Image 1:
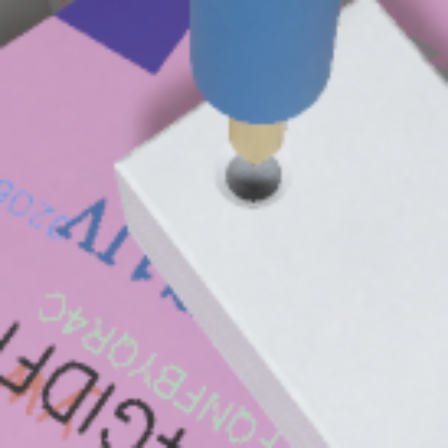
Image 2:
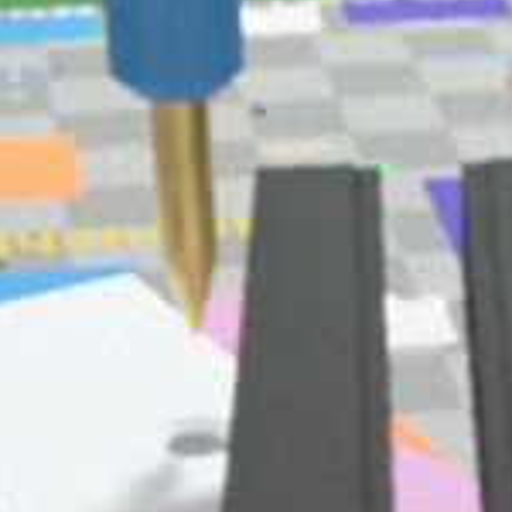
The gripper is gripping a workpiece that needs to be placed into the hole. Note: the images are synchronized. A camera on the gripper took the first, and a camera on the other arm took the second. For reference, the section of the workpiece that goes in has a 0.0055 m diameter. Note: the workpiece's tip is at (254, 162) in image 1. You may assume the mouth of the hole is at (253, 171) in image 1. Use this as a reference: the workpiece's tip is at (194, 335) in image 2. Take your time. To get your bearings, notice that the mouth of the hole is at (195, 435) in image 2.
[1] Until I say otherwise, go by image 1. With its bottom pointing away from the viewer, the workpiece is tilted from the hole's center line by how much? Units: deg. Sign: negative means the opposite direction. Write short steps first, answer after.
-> If it were straight, the workpiece would be seen about 22° from end-on
It's seen about 20° from end-on
Its top leans 22 - 20 = 2° toward the viewer, so its bottom points away from the viewer
=> 2
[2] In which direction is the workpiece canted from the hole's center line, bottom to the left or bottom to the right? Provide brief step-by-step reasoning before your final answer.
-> Bottom at (254, 162)
30 mm back along its center line: (262, 45)
If it were straight, that would be at (249, 33)
The difference has a component of 12.6 px to the right
At about 11.48 px/mm, that's 12.6 / 11.48 = 1.1 mm
Its top leans asin(1.1 / 30) = 2° that way, so its bottom points to the left
=> Left
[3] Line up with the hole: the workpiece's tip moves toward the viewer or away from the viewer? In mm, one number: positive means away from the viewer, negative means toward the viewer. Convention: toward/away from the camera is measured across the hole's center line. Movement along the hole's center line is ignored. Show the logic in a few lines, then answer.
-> Image 1: bottom at (254, 162), hole at (253, 171)
Image 2: bottom at (194, 335), hole at (195, 435)
Let g be the gap along the axis, d the offset away from image 1's camera, and s the offset to the right in image 1
s ≈ 0.2 mm
In image 1 it looks 0.8 mm out along the axis: 0.37 g + 0.93 d = 0.8
In image 2 it looks 9.7 mm out along the axis: 0.87 g - 0.48 d + 0.07 s = 9.7
Solving: g = 9.5 mm, d = -2.9 mm
=> 2.9
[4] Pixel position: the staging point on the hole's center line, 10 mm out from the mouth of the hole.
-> (251, 134)
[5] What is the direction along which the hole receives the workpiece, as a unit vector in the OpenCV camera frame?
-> [0.00, 0.44, 0.90]
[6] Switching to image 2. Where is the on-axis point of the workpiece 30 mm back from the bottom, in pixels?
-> (174, 35)
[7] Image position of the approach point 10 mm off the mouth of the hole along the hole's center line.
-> (192, 344)
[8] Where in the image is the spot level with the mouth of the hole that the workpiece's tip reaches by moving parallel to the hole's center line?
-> (197, 421)
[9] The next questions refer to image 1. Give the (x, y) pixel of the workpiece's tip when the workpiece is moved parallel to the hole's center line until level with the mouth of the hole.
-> (256, 196)
